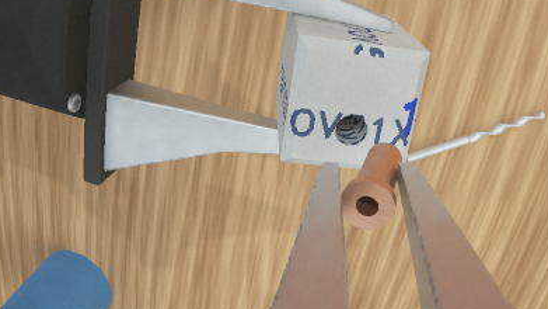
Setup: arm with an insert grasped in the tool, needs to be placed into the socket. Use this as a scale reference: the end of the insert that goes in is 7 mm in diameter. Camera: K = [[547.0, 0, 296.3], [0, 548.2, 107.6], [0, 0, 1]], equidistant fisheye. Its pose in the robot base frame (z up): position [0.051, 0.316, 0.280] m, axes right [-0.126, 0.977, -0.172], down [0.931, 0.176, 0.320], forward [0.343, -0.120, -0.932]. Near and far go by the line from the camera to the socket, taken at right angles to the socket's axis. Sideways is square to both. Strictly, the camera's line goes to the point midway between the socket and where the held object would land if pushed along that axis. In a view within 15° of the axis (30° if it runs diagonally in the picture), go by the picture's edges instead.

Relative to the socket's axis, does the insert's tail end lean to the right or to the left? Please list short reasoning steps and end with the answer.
Leading end at (384, 158)
10 mm back along its center line: (375, 182)
If it were straight, that would be at (396, 183)
The difference has a component of 18.4 px to the left
At about 5.55 px/mm, that's 18.4 / 5.55 = 3.3 mm
Its tail end leans asin(3.3 / 10) = 19° that way, so its leading end points to the right
So: Left
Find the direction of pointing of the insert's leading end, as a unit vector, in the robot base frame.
[-0.06, 0.13, -0.99]
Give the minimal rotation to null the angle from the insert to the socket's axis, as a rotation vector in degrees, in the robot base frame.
[-21, -3, 1]
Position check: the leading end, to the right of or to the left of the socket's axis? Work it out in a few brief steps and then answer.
Leading end at (384, 158), socket at (351, 131)
Gap along the axis ≈ 16.2 mm
Pushed straight in, it lands at (369, 127)
Its miss has a component of 18.3 px to the right
Scale that way ≈ 4.48 px/mm
Offset = 18.3 / 4.48 = 4.1 mm
So: Right
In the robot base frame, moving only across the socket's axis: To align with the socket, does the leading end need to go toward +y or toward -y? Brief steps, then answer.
Move to the right ≈ -4.1 mm, along [-0.52, 0.83, -0.20]
Move away from the viewer ≈ -0.9 mm, along [0.86, 0.50, -0.12]
y: -4.1 × 0.83 + -0.9 × 0.5 = -3.9 mm
So: -y
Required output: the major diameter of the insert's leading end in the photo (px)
35 px
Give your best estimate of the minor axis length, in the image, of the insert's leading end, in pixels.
32 px
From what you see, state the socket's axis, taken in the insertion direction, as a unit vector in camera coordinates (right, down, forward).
[-0.06, -0.35, 0.93]
